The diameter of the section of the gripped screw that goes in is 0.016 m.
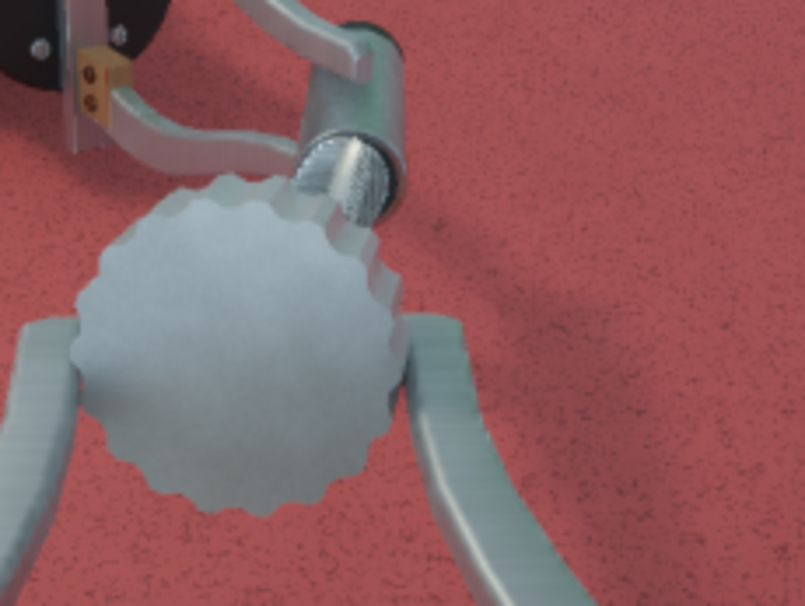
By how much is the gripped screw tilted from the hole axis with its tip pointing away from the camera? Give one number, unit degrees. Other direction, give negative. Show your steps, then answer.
Tip at (345, 179)
50 mm back along its center line: (297, 257)
If it were straight, that would be at (335, 320)
The difference has a component of 55.8 px toward the camera
At about 6.08 px/mm, that's 55.8 / 6.08 = 9.2 mm
Its rear end leans asin(9.2 / 50) = 11° that way, so its tip points away from the camera
Answer: 11
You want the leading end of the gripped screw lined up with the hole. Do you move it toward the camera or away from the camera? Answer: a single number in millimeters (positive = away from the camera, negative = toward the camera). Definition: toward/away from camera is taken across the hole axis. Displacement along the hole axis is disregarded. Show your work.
Tip at (345, 179), hole at (350, 182)
Gap along the axis ≈ 2.3 mm
Pushed straight in, it lands at (346, 174)
Its miss has a component of 8.1 px toward the camera
Scale that way ≈ 5.07 px/mm
Offset = 8.1 / 5.07 = 1.6 mm
Answer: 1.6
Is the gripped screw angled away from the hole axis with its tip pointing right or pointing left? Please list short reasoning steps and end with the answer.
Tip at (345, 179)
50 mm back along its center line: (297, 257)
If it were straight, that would be at (335, 320)
The difference has a component of 42.0 px left
At about 6.93 px/mm, that's 42.0 / 6.93 = 6.1 mm
Its rear end leans asin(6.1 / 50) = 7° that way, so its tip points right
Answer: right
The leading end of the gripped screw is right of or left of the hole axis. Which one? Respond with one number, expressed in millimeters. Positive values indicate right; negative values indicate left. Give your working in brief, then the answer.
Tip at (345, 179), hole at (350, 182)
Gap along the axis ≈ 2.3 mm
Pushed straight in, it lands at (346, 174)
Its miss has a component of 4.5 px left
Scale that way ≈ 5.55 px/mm
Offset = 4.5 / 5.55 = 0.8 mm
Answer: -0.8
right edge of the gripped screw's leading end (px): (385, 183)
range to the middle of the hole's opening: 24.4 cm
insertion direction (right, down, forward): [0.05, -0.44, 0.90]
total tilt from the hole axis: 13 deg
